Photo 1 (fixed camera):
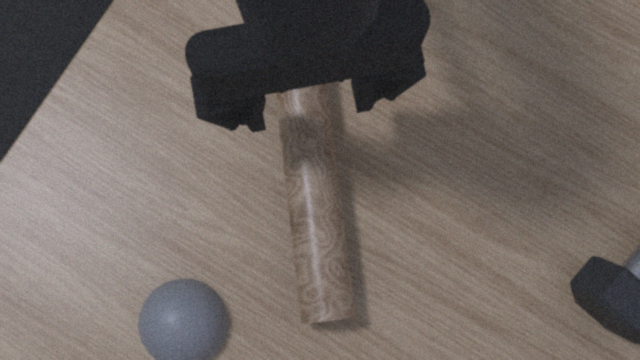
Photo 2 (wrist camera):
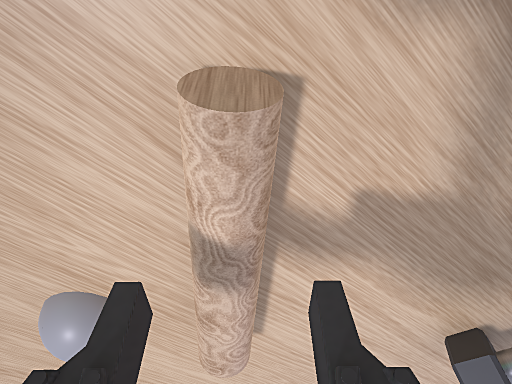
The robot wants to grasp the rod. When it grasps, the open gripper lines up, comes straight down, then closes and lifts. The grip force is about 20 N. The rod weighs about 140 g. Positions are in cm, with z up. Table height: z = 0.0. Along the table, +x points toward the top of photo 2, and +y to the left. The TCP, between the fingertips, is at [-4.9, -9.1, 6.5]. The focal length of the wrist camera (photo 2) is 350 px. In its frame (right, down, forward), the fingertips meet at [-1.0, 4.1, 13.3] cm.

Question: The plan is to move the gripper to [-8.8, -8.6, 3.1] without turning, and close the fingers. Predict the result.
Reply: It slips out of the fingers as they lift.
